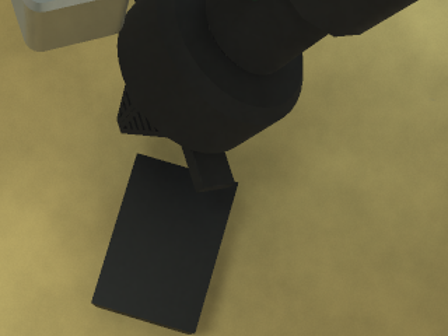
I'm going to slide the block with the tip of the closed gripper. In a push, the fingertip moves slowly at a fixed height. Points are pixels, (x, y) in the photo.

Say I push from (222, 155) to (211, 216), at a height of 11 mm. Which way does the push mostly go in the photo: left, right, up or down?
down

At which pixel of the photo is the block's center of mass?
(163, 247)

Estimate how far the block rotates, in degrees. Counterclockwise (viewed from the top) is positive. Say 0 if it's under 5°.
-18
